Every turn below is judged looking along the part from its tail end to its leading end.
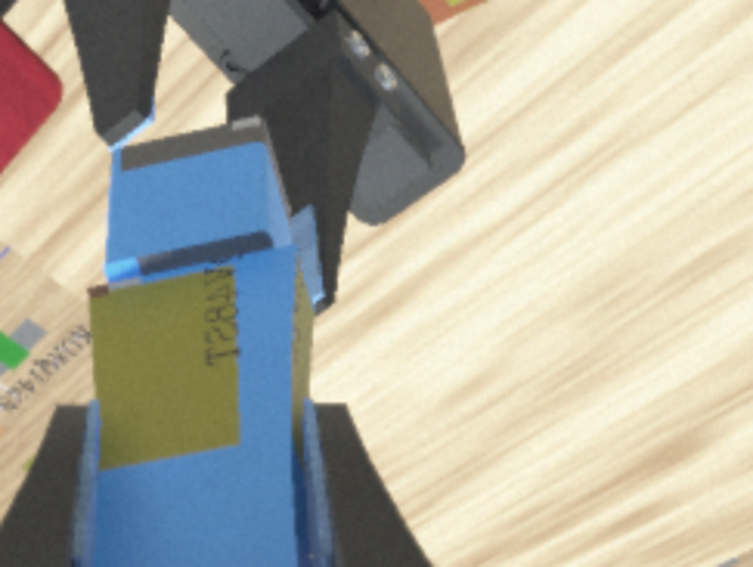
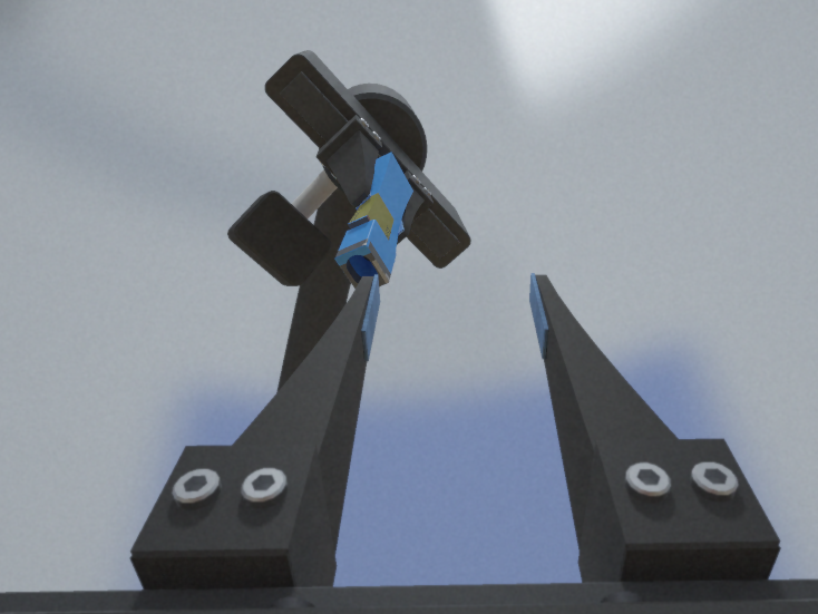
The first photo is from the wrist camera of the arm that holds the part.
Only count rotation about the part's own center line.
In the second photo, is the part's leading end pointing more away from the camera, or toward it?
Toward
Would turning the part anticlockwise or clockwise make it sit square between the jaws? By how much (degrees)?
Clockwise, 14.4°
